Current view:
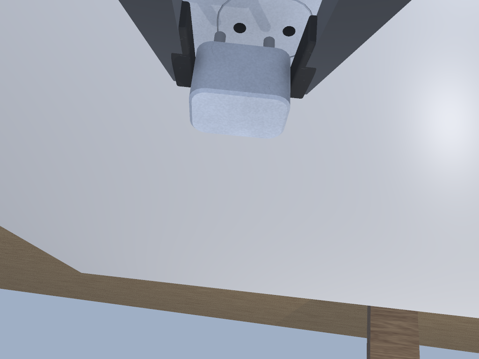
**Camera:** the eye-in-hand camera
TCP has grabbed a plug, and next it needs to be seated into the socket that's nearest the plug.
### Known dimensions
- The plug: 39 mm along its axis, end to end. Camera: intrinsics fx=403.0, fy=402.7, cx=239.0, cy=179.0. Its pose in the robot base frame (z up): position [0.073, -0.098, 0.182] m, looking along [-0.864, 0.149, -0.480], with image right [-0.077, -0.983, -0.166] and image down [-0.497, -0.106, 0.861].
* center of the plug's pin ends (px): x=244, y=37
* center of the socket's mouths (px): x=264, y=29
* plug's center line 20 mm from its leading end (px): x=241, y=75
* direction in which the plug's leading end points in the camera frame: [0.06, -0.87, 0.49]
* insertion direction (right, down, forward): [0.07, -0.87, 0.48]
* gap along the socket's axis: 2.6 mm
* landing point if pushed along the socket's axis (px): x=245, y=32
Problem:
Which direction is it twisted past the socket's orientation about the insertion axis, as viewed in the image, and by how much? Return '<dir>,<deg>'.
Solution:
clockwise,3
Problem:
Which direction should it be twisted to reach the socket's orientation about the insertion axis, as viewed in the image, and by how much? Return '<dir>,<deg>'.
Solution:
counterclockwise,3
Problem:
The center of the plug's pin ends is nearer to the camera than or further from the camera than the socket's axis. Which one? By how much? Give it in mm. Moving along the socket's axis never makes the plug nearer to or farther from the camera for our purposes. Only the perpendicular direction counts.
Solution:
2.1 mm further
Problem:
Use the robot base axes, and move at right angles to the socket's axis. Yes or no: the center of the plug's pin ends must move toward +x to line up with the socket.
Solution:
yes
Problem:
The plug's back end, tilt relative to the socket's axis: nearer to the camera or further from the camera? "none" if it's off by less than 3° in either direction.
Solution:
none
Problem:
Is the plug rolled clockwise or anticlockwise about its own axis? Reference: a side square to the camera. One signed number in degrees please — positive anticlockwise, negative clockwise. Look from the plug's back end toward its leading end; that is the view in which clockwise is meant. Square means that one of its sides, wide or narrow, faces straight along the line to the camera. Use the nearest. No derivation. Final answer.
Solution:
-1
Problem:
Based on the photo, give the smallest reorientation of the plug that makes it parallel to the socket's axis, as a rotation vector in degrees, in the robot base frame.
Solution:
[0, 0, 0]
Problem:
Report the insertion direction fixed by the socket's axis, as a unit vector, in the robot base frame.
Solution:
[0.01, 0.10, -1.00]
